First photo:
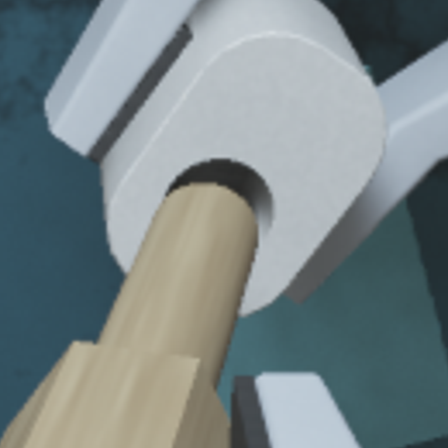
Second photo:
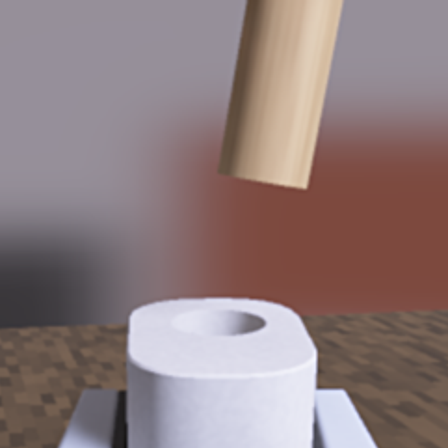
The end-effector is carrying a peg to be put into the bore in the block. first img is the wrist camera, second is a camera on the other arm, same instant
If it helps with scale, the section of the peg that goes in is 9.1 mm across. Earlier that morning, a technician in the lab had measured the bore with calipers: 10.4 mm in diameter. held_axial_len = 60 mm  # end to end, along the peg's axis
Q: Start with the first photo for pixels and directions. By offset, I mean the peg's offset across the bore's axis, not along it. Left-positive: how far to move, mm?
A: -2 mm
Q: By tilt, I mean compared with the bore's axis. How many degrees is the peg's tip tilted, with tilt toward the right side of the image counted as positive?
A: 11°
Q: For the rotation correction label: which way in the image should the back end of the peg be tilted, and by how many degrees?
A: Right, 11°
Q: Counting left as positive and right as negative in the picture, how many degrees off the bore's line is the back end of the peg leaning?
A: 11°
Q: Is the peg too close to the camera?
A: Yes.
